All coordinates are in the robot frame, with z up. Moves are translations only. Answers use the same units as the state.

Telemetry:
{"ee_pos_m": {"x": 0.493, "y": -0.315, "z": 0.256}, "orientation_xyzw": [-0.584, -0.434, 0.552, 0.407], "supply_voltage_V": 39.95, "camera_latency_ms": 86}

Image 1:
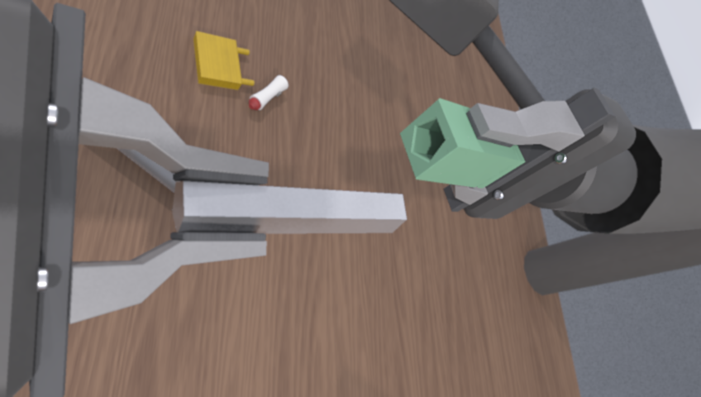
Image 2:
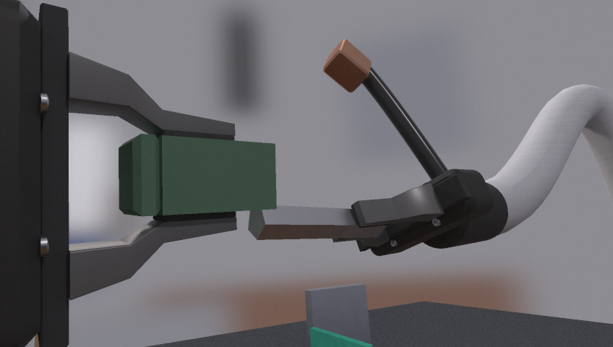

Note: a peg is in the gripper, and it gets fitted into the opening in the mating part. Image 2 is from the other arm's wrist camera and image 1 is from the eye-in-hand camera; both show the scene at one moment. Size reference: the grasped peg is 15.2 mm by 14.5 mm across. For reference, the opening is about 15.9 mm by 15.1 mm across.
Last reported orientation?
[-0.584, -0.434, 0.552, 0.407]
